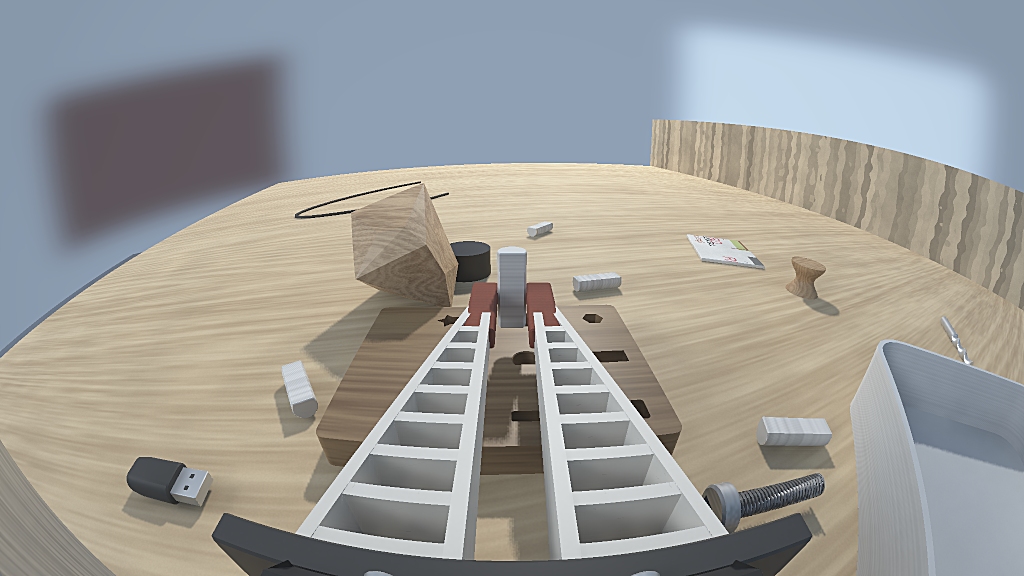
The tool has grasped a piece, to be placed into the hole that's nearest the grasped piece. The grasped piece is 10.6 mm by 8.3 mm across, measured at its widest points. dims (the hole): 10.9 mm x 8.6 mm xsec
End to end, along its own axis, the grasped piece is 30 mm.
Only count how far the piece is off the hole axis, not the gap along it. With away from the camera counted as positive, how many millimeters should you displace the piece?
-8.7 mm
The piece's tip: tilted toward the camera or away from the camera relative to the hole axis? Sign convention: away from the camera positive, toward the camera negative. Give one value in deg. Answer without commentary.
0
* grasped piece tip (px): (512, 324)
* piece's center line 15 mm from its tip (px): (512, 288)
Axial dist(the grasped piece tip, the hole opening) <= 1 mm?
no
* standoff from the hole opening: 10.3 mm
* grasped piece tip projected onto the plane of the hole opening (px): (511, 346)
